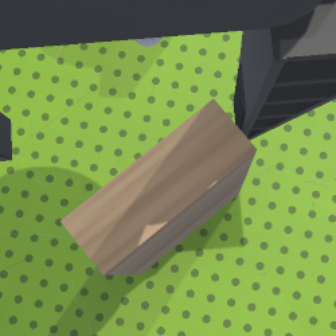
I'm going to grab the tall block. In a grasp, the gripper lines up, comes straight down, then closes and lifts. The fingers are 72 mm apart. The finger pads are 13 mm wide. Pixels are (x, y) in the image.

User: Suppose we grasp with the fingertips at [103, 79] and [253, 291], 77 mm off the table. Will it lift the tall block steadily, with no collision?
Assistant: Yes.
